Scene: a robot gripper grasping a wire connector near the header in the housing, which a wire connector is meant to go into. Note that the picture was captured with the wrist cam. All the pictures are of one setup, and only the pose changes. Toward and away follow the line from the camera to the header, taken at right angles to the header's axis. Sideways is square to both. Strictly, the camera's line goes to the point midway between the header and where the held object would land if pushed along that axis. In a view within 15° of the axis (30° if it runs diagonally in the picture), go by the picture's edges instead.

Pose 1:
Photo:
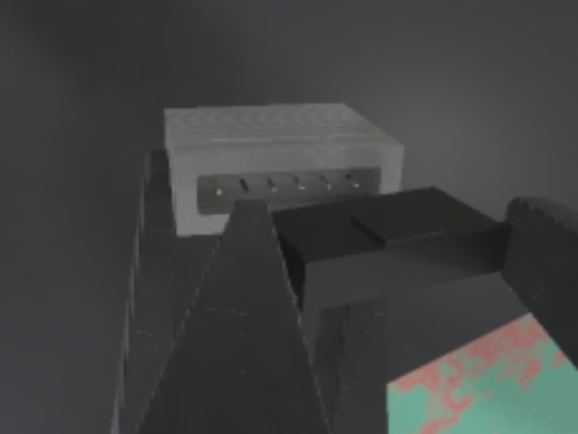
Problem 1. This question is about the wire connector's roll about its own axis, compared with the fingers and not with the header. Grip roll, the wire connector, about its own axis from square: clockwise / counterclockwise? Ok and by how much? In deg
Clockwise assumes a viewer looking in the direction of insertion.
1° clockwise
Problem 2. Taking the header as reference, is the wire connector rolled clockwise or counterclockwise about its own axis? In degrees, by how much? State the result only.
0°
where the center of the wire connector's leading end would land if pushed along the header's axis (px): [328, 194]

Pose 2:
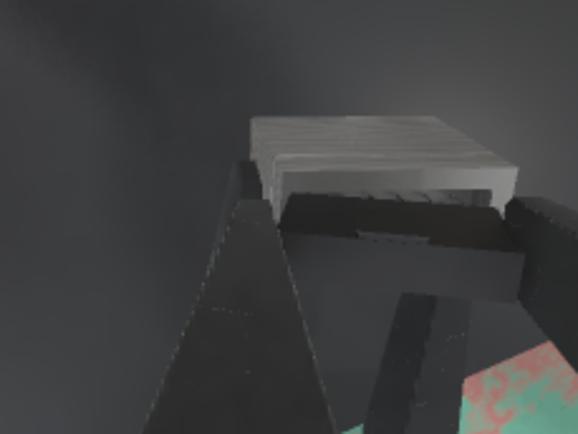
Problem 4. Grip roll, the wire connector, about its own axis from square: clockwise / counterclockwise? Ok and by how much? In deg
0°
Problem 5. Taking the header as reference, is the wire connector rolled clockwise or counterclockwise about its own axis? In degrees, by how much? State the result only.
1° counterclockwise
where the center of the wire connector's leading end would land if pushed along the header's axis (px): [378, 207]

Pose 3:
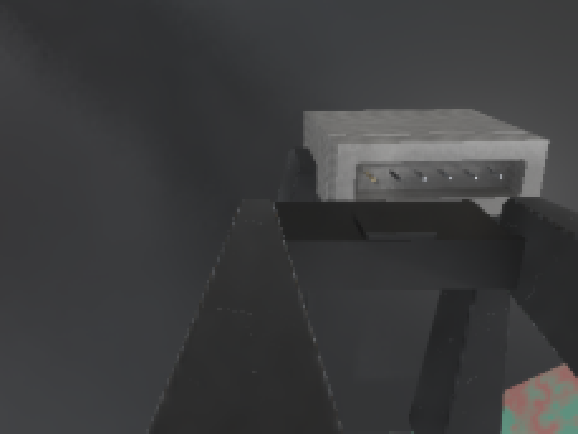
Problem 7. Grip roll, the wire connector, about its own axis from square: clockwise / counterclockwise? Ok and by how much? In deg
0°
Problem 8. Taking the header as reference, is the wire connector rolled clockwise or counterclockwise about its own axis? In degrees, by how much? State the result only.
0°
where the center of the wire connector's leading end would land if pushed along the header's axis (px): [342, 186]

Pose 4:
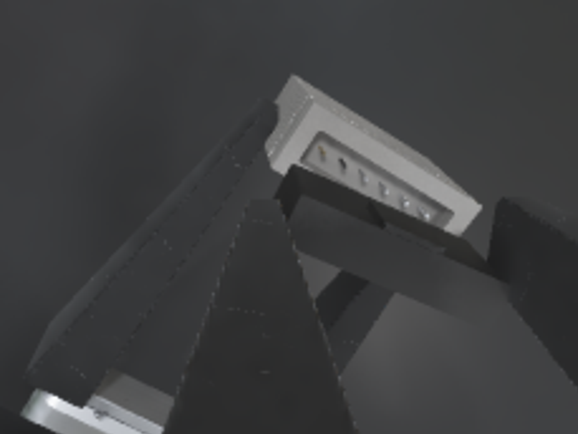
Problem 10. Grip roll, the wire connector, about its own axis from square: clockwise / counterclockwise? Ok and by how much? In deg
25° clockwise
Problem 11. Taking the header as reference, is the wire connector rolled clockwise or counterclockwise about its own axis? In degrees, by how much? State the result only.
7° counterclockwise
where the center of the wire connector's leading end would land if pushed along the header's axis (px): [345, 179]

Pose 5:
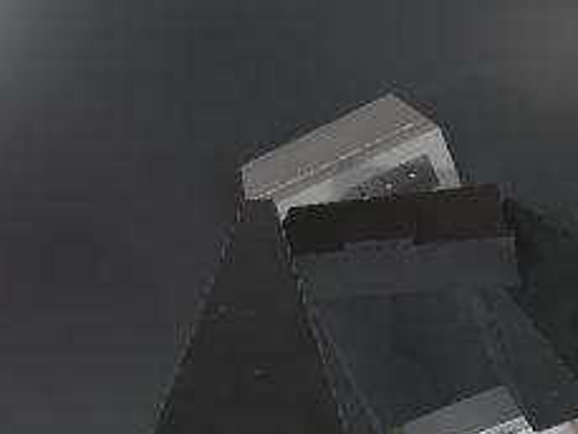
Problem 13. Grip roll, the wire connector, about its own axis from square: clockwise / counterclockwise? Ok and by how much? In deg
15° counterclockwise
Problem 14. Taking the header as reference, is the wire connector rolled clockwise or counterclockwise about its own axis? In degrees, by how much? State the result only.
13° clockwise
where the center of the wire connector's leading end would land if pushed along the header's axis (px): [360, 173]

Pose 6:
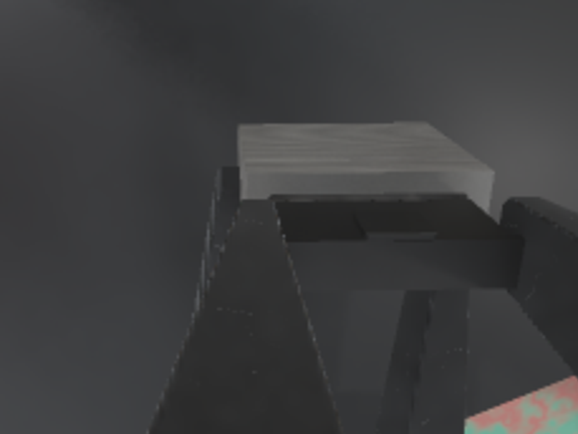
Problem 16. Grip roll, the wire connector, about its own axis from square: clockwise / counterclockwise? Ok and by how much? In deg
0°
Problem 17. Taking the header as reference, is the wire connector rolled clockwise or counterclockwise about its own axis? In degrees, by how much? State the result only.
0°
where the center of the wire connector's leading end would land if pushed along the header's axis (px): [366, 215]

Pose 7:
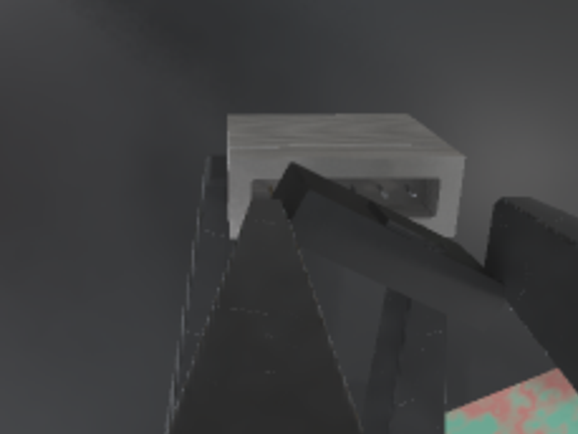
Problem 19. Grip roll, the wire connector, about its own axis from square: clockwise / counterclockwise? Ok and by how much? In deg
28° clockwise
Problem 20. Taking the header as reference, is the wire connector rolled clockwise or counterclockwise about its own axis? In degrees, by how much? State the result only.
28° clockwise
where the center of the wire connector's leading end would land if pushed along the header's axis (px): [355, 203]

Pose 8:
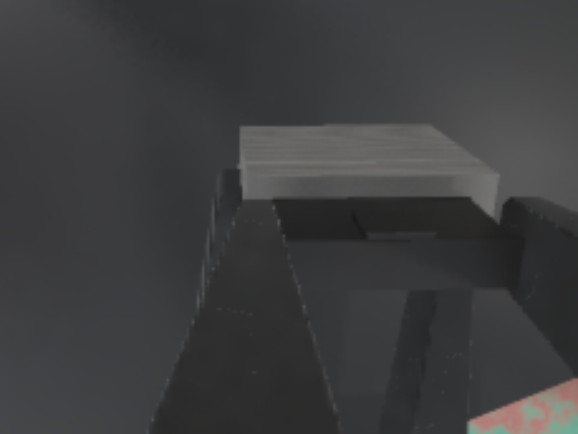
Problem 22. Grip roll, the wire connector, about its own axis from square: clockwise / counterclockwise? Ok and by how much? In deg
0°
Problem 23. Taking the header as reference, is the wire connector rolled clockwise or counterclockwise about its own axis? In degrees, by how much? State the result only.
0°
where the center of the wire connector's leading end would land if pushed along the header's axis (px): [369, 218]
